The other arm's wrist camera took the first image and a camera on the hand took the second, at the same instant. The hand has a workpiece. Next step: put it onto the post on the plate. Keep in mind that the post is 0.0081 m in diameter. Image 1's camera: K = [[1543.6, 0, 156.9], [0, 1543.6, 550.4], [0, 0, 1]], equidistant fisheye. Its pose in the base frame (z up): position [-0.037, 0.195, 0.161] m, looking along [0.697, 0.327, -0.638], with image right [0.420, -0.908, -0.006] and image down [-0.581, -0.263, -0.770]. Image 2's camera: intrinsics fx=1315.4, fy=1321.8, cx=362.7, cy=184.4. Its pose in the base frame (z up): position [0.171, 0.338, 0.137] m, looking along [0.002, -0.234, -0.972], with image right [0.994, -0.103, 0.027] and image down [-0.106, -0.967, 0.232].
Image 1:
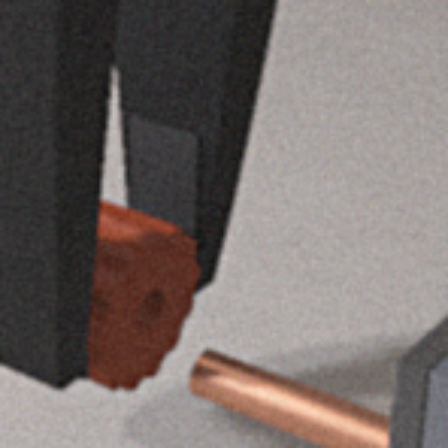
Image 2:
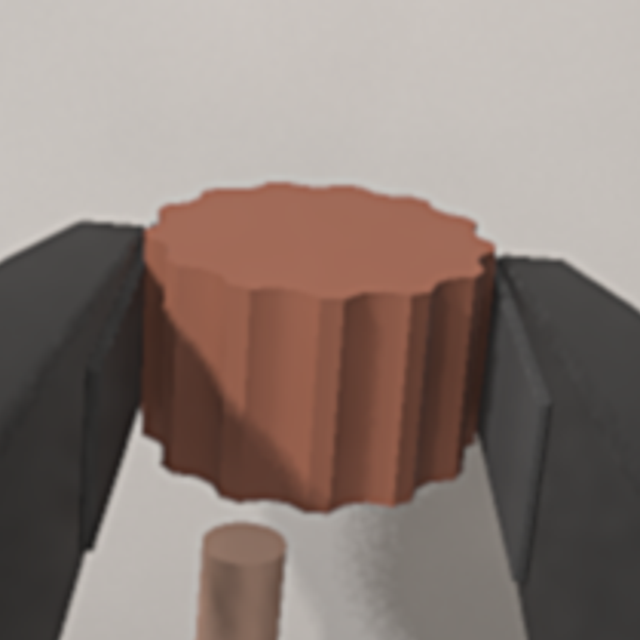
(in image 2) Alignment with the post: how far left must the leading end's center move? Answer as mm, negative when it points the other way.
5.0

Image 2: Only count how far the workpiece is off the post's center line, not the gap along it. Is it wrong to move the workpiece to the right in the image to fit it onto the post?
Yes

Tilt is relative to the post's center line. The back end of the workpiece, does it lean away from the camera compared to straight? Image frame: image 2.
No

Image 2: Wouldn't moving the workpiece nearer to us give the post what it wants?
No

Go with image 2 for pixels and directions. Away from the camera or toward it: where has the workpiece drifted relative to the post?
Toward it
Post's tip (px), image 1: x=202, y=372
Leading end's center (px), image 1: x=150, y=311
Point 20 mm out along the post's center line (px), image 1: x=105, y=334
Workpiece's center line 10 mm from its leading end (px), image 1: x=102, y=291
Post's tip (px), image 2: x=244, y=542
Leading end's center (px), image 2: x=309, y=425
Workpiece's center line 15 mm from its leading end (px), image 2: x=319, y=267
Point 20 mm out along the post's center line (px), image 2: x=260, y=342
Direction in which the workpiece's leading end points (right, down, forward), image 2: [-0.07, 0.96, 0.29]
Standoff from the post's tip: 14.1 mm
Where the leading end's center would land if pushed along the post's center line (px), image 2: x=296, y=569
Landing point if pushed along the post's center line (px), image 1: x=220, y=336

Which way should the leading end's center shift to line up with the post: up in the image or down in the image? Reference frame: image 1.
Down

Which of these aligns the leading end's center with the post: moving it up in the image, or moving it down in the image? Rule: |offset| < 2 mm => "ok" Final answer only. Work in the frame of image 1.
Down

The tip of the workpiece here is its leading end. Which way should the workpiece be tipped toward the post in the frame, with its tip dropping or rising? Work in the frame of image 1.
rising

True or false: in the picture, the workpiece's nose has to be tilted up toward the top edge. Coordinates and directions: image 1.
True
